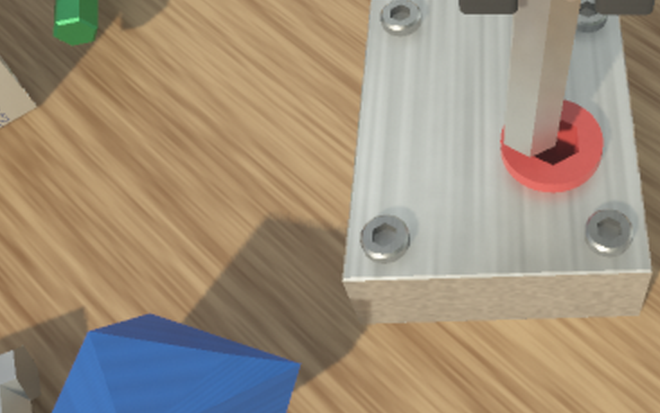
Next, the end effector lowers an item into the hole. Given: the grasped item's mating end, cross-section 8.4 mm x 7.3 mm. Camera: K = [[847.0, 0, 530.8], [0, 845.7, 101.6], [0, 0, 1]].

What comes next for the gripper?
Swing the item's top 3.5° left, pivoting on its leading end. Shift the item 3.3 mm right. Then push it straight in.
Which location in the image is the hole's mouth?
[551, 139]
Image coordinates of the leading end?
[529, 134]
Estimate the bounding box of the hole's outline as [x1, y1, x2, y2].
[525, 116, 578, 164]
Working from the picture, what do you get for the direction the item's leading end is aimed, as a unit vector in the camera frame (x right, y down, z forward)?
[-0.07, 0.58, 0.81]
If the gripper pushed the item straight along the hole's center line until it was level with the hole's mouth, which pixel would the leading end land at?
[529, 141]
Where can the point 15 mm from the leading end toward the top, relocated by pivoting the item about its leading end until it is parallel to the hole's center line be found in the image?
[530, 70]
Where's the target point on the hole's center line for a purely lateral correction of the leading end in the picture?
[552, 132]
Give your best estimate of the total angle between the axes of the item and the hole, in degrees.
3.5°
